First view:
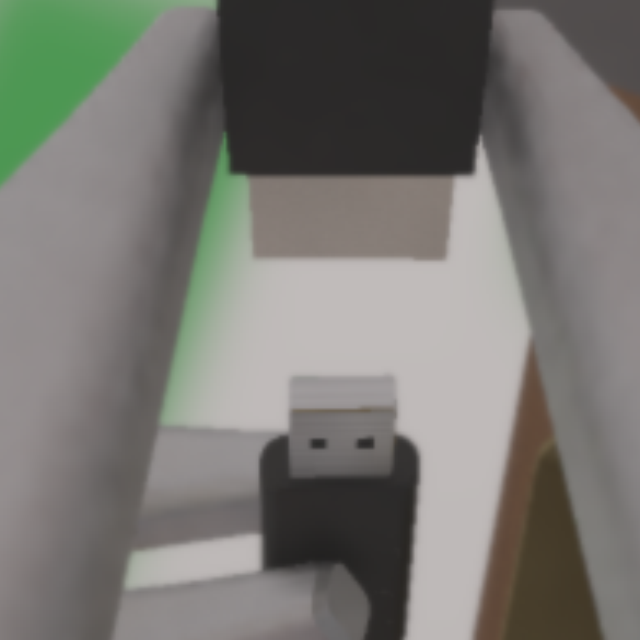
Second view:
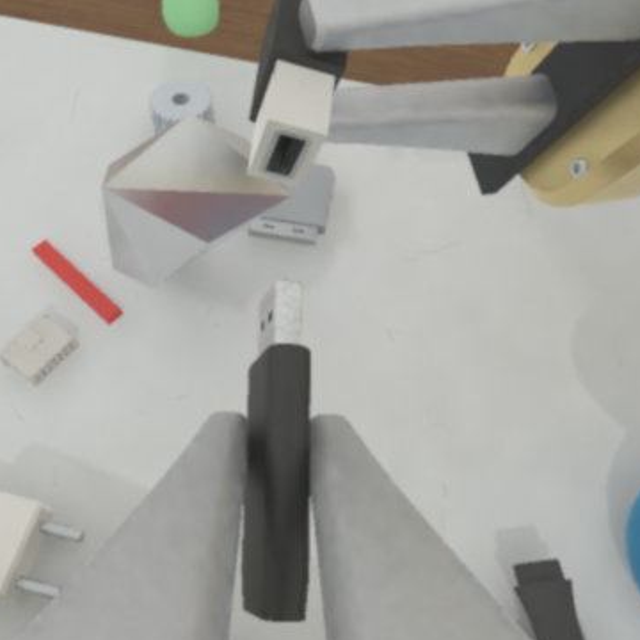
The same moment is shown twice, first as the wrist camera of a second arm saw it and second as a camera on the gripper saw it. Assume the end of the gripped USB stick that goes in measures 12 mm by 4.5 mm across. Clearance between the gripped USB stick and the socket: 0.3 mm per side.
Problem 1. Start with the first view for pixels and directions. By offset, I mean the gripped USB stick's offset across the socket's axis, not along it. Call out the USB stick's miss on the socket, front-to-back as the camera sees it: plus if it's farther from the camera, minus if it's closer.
-2.6 mm
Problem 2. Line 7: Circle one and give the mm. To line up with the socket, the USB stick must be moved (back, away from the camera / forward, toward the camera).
Back, away from the camera, 2.6 mm
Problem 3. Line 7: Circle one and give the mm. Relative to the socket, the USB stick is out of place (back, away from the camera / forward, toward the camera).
Forward, toward the camera, 2.6 mm
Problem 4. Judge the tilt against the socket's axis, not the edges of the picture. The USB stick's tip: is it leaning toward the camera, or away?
away
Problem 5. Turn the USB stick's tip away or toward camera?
toward
